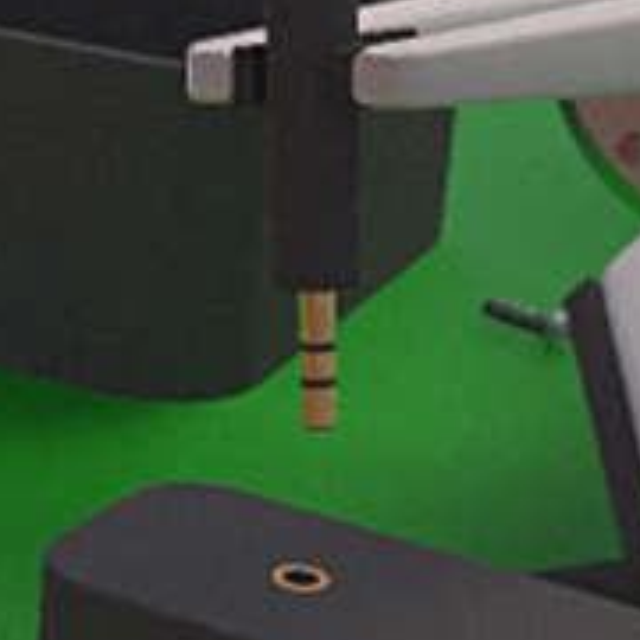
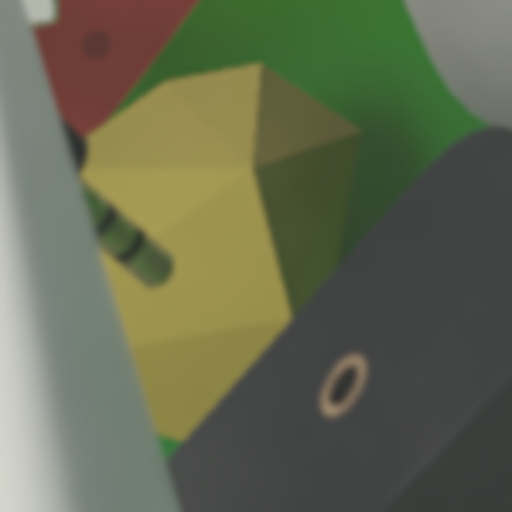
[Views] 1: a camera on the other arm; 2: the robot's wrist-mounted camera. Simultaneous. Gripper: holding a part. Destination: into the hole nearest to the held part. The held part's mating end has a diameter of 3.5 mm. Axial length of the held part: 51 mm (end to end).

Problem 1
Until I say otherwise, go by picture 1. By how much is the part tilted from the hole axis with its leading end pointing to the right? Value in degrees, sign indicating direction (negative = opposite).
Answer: 7

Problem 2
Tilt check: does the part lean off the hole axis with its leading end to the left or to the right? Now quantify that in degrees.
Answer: Right, 7°

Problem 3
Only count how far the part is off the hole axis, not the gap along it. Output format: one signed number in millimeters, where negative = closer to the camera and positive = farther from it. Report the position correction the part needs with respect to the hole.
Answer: 3.2

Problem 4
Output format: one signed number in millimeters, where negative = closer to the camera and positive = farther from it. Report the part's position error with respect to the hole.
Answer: -3.2

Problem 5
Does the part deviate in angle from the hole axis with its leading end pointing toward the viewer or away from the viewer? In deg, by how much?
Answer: Toward, 10°

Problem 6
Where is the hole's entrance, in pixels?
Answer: (300, 578)

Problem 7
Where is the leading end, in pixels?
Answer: (318, 428)

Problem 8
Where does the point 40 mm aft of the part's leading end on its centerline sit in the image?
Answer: (312, 10)

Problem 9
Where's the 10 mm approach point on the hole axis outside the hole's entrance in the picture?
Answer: (310, 487)

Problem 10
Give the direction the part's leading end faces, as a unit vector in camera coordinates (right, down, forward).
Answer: [0.01, 0.97, 0.23]

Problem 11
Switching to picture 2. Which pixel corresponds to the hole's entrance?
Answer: (343, 385)

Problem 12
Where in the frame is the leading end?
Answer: (163, 274)

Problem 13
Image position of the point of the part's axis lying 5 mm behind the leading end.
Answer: (123, 240)

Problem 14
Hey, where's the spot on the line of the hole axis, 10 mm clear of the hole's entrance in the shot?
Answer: (249, 325)

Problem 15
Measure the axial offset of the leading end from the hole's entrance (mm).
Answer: 17.6 mm

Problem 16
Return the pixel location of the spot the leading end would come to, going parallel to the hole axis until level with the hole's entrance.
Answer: (327, 379)

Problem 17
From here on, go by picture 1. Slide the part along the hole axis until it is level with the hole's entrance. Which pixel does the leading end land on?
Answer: (301, 591)
